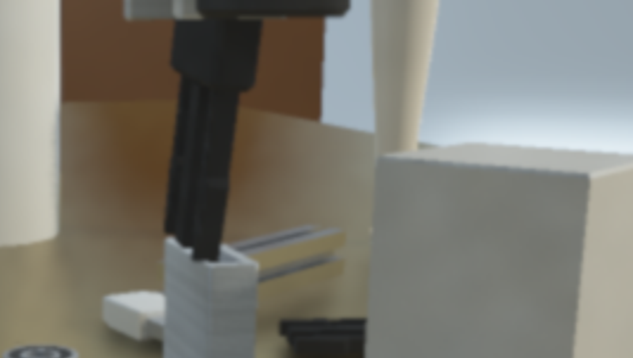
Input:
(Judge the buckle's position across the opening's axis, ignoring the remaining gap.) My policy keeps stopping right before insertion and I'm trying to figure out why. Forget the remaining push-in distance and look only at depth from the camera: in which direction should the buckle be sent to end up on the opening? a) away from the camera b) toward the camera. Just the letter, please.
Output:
a
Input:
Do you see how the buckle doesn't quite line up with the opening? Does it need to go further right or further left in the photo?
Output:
It needs to go further right.
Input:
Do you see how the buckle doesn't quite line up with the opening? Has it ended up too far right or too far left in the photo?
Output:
It's ended up too far left.
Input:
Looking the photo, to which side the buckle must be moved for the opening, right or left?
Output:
Right
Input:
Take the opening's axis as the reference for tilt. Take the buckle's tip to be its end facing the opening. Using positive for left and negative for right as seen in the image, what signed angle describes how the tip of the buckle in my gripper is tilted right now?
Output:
6°
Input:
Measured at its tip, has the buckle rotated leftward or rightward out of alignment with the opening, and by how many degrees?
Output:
Leftward, 6°
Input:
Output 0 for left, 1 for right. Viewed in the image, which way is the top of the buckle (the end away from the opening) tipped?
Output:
1
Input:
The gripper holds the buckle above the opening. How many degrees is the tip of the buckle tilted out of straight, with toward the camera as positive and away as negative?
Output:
-3°
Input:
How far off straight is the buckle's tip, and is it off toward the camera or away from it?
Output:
3°, away from the camera
